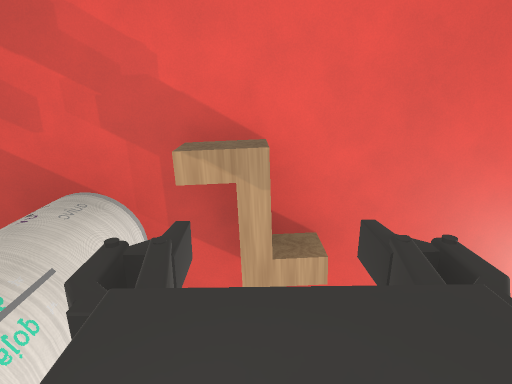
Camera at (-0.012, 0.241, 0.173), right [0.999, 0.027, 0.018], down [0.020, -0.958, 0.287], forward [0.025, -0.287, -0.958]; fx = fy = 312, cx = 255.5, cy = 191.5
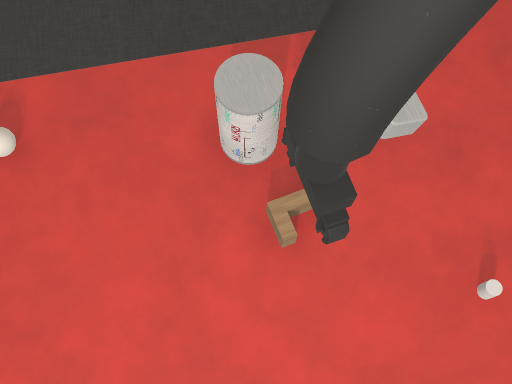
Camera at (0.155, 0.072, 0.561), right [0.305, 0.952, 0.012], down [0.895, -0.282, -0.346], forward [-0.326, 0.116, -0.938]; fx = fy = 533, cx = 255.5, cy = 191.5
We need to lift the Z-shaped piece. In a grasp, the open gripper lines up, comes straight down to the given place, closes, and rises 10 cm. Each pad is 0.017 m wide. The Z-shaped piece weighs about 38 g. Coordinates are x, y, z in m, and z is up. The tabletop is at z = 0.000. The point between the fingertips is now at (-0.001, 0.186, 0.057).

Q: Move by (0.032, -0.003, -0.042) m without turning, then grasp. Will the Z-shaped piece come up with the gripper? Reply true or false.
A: false

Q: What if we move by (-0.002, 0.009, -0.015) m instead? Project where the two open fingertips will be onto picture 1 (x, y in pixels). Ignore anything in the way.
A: (193, 208) and (346, 206)

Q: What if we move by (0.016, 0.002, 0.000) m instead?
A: (231, 237) and (398, 236)

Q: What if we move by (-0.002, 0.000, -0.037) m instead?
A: (201, 209) and (332, 208)

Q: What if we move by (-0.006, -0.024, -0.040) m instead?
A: (195, 248) and (319, 247)

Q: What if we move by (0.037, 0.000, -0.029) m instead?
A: (276, 216) and (412, 215)

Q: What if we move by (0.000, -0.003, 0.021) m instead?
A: (180, 274) and (377, 272)

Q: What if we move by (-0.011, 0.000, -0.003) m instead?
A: (164, 236) and (329, 235)

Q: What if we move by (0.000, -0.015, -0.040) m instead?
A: (205, 234) and (330, 232)
